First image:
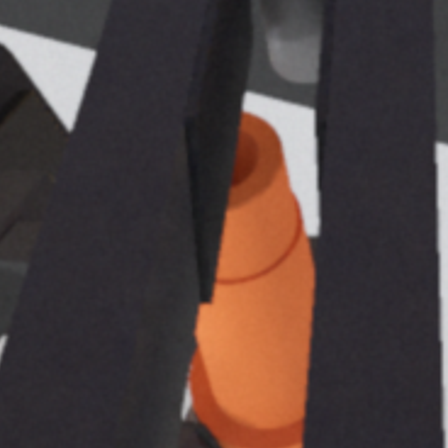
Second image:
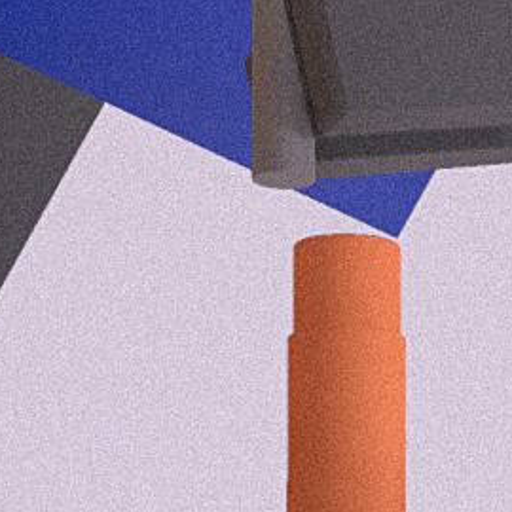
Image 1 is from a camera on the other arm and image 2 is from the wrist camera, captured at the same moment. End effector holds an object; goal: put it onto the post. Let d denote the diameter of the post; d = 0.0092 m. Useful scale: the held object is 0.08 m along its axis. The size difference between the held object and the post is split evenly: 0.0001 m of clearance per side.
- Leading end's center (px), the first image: [219, 158]
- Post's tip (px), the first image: [310, 52]
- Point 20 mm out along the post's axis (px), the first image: [329, 162]
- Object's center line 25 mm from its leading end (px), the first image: [249, 282]
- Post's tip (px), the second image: [283, 180]
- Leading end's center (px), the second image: [347, 245]
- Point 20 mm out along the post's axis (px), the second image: [282, 315]
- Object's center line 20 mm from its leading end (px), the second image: [346, 387]
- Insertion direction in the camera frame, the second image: [0.00, -1.00, 0.04]
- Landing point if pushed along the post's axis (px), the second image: [347, 163]
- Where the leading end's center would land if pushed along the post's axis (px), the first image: [203, 92]
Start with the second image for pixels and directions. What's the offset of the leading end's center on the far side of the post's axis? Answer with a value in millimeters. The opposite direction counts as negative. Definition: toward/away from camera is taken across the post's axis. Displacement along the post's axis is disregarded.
-9.1
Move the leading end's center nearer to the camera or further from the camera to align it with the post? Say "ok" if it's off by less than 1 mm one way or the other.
Further
